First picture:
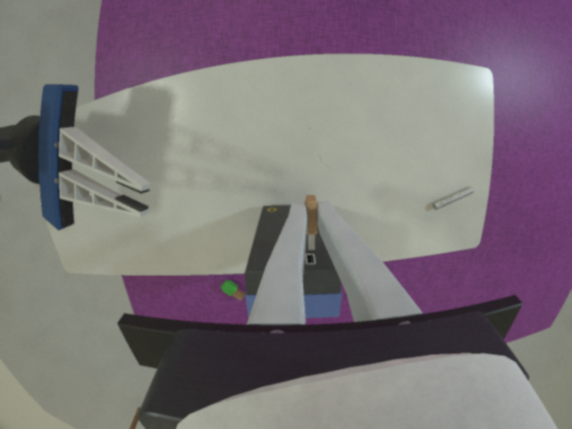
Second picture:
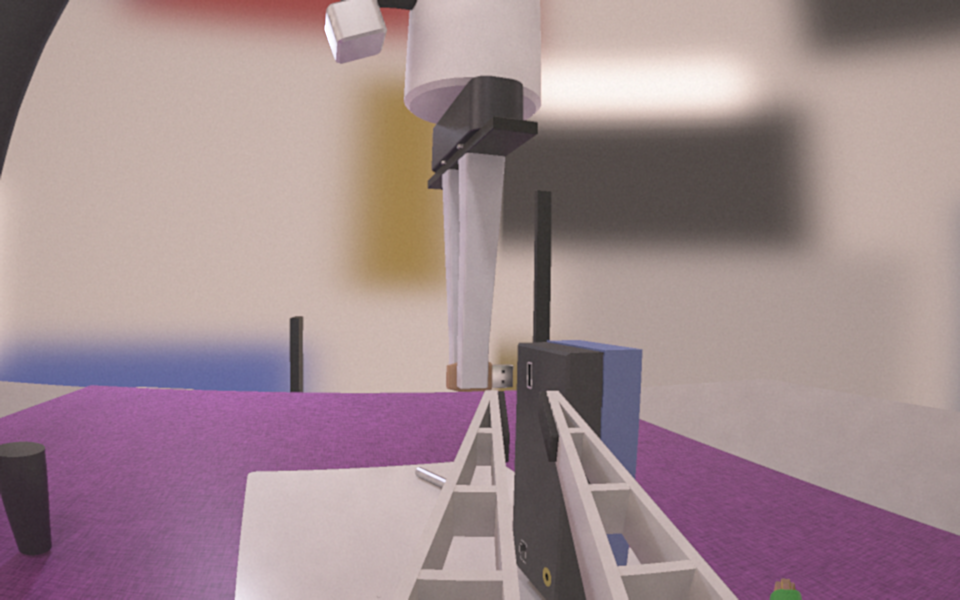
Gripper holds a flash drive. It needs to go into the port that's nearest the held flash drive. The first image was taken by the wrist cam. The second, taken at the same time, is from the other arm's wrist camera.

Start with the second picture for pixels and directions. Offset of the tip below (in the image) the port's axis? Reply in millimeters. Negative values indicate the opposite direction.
0.0
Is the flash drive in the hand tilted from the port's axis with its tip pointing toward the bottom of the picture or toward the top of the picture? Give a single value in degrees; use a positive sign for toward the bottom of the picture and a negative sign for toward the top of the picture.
0
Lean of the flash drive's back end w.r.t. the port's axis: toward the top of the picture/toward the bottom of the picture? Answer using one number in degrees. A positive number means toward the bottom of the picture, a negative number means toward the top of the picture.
0
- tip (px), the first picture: (310, 246)
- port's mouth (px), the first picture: (310, 258)
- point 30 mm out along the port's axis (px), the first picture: (310, 219)
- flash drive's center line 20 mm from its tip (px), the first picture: (310, 219)
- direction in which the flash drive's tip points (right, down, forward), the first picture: [0.03, 0.93, 0.36]
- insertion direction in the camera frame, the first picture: [0.03, 0.93, 0.36]
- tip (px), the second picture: (511, 375)
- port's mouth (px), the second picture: (529, 375)
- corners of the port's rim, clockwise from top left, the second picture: (528, 363), (531, 364), (531, 387), (527, 385)
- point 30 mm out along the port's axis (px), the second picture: (476, 376)
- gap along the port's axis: 10.3 mm
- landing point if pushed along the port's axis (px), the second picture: (529, 375)
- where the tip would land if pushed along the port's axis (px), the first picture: (310, 258)
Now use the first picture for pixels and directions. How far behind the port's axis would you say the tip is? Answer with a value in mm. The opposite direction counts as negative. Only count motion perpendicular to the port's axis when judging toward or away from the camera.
0.1
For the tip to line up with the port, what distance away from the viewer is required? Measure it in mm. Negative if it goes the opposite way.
-0.1
